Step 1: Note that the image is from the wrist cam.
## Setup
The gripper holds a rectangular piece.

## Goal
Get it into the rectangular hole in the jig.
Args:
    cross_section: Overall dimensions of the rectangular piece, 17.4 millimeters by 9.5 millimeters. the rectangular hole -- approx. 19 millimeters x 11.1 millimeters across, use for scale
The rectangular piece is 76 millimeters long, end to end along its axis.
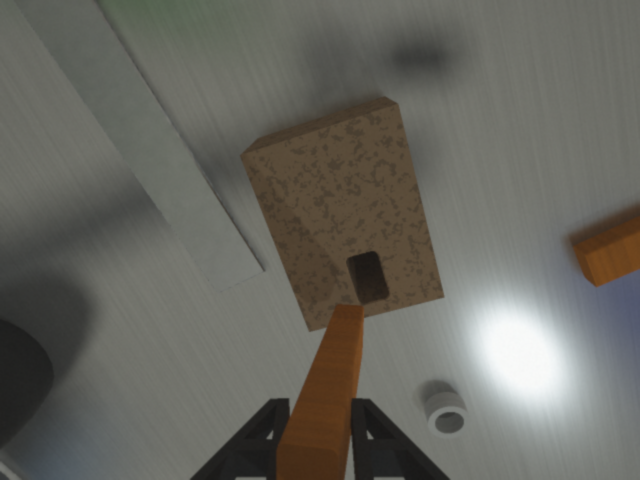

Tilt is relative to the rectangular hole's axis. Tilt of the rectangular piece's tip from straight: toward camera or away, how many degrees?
Away, 16°

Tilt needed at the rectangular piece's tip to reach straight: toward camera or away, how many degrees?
Toward, 16°

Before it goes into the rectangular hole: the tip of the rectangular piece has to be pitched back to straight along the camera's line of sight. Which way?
Toward the lens

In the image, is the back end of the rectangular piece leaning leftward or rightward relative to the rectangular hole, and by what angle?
Leftward, 5°

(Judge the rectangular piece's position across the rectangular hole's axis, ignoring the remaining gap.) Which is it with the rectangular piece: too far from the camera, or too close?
Too far from the camera, 13 mm.

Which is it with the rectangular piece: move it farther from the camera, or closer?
Move it closer to the camera, 13 mm.

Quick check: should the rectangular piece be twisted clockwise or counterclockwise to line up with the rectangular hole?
counterclockwise

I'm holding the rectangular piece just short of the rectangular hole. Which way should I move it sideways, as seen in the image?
Right.

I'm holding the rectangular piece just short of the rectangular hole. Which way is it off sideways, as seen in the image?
Left.
